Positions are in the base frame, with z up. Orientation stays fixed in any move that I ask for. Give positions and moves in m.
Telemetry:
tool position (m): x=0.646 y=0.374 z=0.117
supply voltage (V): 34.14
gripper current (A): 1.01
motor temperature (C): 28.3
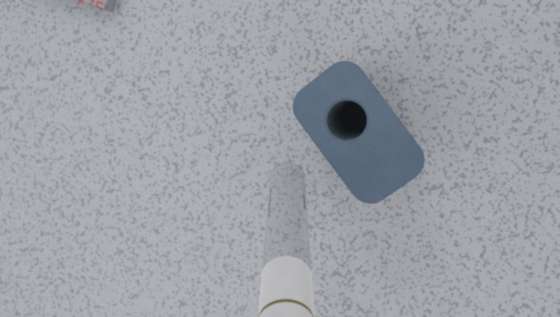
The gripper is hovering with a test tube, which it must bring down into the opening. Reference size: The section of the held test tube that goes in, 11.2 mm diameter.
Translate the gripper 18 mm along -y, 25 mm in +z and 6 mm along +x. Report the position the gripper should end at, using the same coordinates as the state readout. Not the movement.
x=0.652 y=0.356 z=0.142
